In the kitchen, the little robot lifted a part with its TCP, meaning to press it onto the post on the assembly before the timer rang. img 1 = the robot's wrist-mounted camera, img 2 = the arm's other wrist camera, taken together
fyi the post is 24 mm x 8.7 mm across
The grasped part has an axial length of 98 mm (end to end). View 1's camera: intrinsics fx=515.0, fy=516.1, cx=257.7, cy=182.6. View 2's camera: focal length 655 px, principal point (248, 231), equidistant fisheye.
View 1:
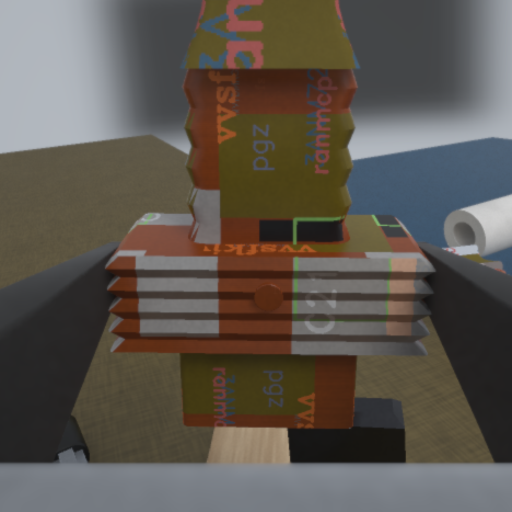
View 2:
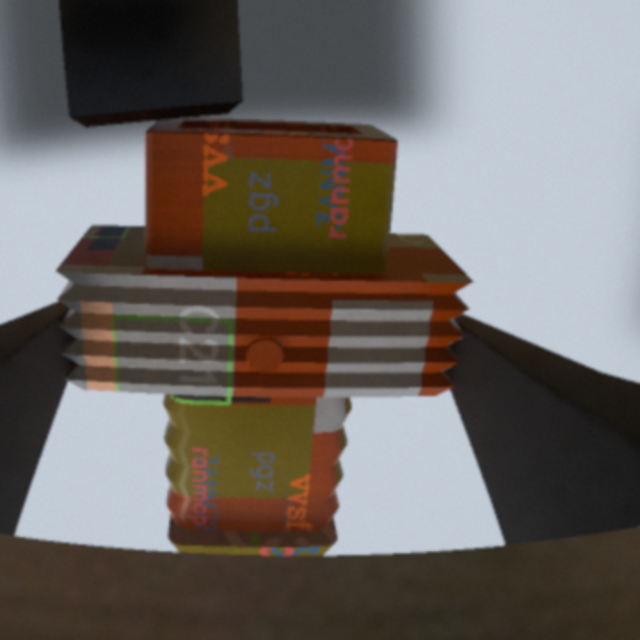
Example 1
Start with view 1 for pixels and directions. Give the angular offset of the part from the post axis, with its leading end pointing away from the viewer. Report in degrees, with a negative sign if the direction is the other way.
3

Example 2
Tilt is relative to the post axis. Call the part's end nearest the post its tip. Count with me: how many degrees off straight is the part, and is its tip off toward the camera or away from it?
3 degrees, away from the camera.

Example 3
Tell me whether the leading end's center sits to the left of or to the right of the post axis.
Left

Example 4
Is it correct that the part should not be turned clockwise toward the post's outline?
No

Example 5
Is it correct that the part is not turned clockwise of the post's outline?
Yes

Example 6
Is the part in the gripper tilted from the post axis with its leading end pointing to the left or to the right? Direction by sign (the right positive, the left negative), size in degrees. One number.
-5

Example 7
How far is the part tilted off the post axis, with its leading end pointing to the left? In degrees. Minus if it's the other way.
5
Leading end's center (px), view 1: (267, 397)
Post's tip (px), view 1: (344, 403)
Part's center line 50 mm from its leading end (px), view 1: (269, 170)
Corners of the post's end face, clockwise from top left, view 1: (298, 395), (392, 398), (393, 413), (296, 409)
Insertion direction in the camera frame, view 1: [0.09, 0.97, 0.22]
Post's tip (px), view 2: (156, 118)
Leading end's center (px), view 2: (270, 126)
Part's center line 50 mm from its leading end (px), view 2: (256, 427)
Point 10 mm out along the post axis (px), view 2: (162, 185)
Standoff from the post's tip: 2.3 mm
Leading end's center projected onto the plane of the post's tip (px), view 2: (269, 110)
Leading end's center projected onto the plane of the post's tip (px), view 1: (268, 406)

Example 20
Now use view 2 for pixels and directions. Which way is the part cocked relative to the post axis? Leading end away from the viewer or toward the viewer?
Away

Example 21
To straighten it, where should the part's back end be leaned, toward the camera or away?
It should be leaned away from the camera.
